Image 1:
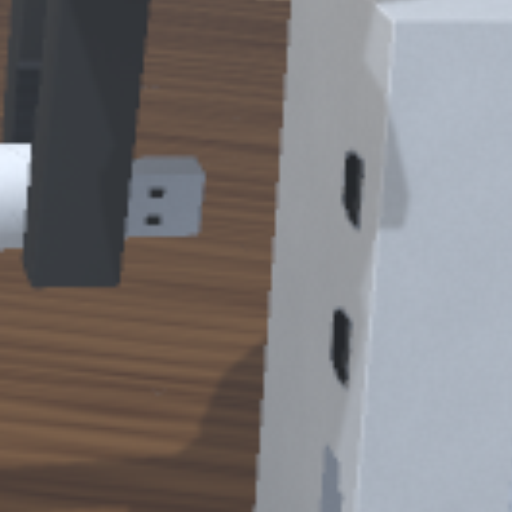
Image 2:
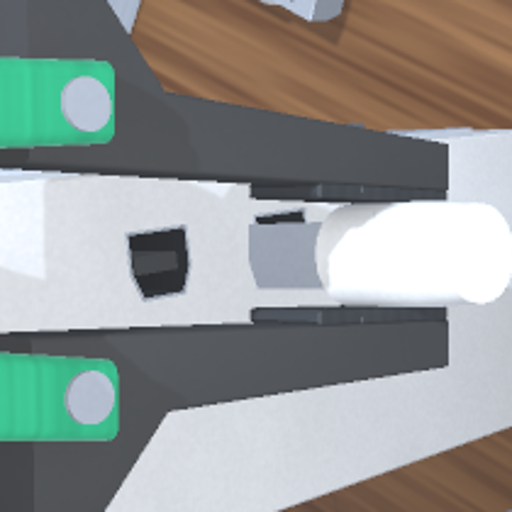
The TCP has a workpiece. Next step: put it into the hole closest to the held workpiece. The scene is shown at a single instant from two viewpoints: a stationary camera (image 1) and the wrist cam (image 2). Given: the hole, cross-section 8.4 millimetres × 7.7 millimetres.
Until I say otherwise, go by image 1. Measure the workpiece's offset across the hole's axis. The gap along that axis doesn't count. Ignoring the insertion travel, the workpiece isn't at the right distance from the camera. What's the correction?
Move it farther from the camera.
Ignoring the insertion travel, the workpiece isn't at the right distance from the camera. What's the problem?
It's too close to the camera.
